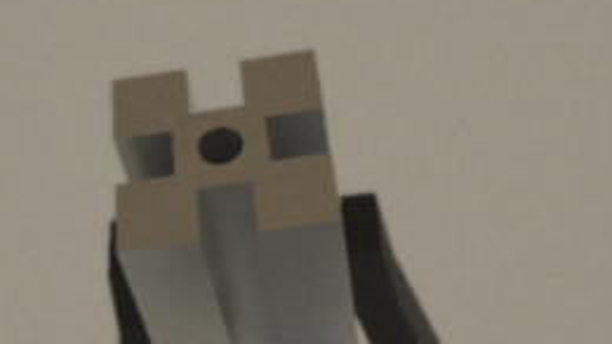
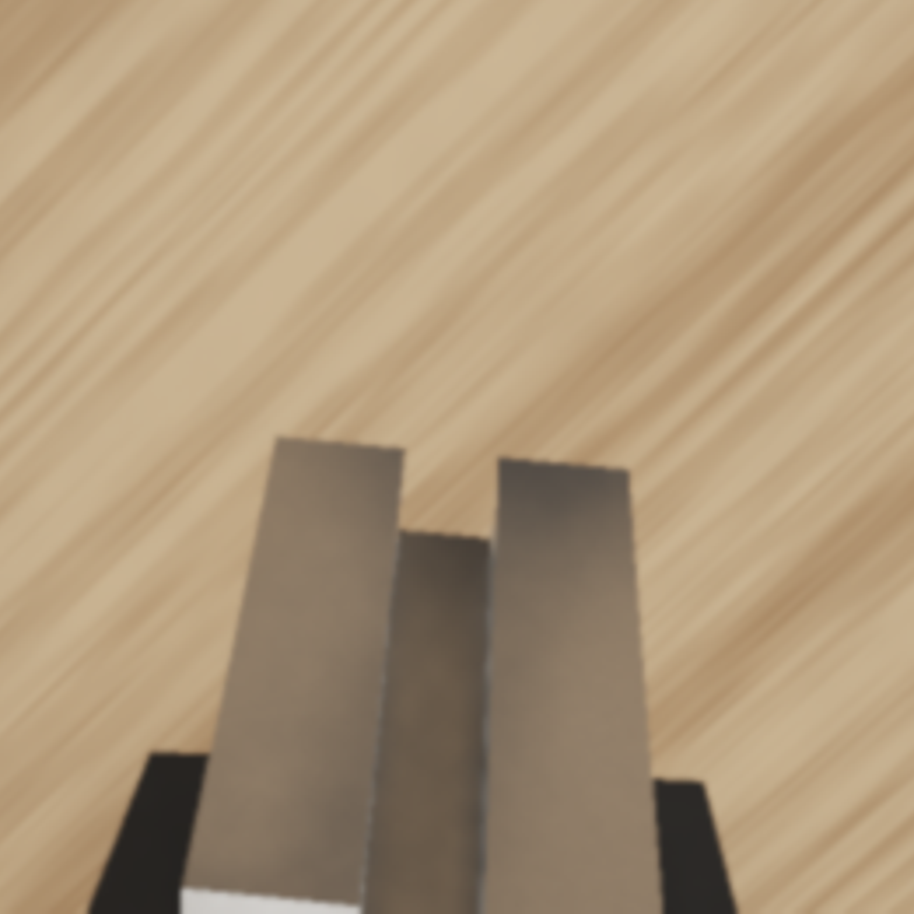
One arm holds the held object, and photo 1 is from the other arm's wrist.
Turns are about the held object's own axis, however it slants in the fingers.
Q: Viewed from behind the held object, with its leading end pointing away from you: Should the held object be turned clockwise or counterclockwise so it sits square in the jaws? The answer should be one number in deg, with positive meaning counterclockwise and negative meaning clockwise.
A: +3.2
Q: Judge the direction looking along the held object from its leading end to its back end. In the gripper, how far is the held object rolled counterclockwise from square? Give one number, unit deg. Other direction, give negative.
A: +3.2
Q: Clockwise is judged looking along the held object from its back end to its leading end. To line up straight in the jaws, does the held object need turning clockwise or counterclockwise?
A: Counterclockwise
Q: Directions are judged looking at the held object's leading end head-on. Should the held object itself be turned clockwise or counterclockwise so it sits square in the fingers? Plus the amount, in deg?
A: 3.2° clockwise
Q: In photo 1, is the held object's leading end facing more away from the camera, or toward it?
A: Toward
